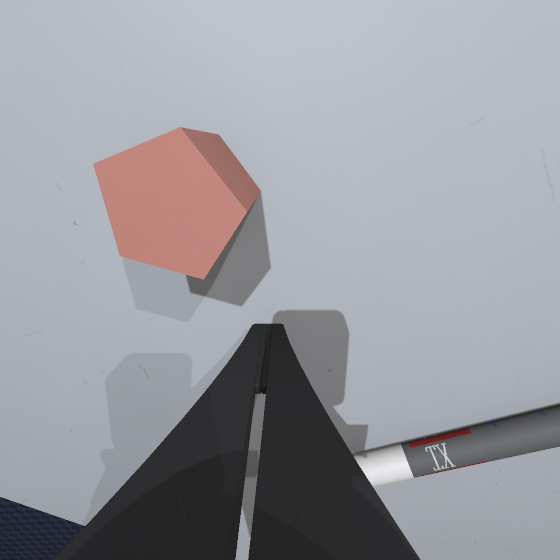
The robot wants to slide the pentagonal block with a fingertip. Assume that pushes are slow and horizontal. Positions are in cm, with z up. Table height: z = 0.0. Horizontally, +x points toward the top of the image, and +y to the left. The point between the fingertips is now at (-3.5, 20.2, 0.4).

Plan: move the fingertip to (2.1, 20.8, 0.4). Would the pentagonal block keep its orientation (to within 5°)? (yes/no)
no

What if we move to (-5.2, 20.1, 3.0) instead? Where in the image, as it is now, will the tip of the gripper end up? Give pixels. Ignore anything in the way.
(266, 402)
